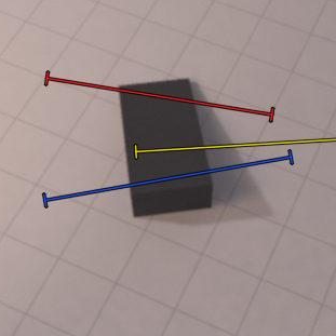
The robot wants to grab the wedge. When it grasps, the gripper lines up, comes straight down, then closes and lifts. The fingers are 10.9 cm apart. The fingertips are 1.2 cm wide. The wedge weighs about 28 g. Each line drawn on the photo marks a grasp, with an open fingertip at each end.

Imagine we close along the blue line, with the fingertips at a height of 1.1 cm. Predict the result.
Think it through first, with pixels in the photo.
Open fingertips: (45, 200) and (290, 157)
Way in: clear.
The fingers overlap it by 0.9 cm from their tips.
Width at the pads: 3.5 cm
Once gripped, the pads press on it head-on.
Weight: about 28 g
Center of mass: (164, 153), 1.6 cm horizontally from the middle of where it's gripped
The pads can hold that.
Answer: It's held firmly, and lifts cleanly.
